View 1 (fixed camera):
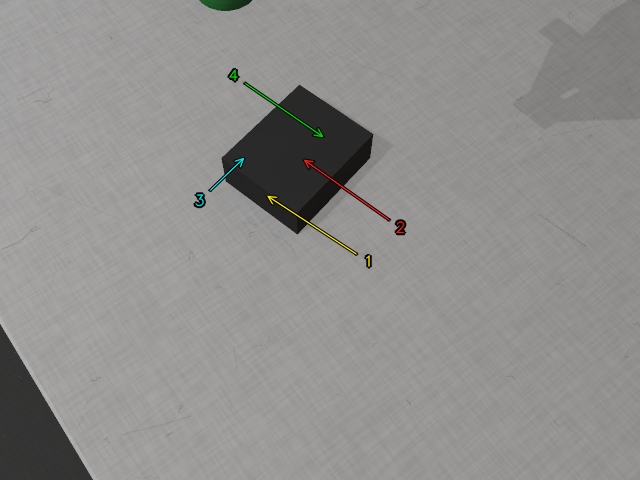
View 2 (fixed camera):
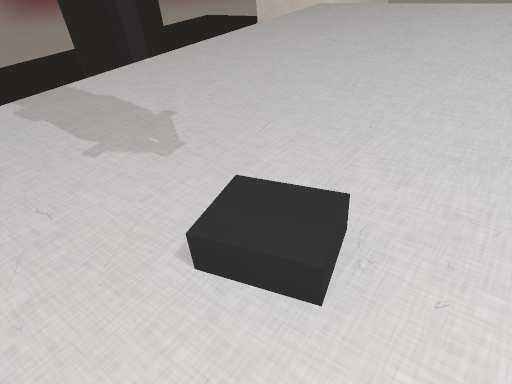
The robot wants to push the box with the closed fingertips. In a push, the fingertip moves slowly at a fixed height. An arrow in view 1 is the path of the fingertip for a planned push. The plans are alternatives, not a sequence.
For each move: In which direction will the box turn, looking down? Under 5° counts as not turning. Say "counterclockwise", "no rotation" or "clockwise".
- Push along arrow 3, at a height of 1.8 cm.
clockwise
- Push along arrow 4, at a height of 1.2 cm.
clockwise
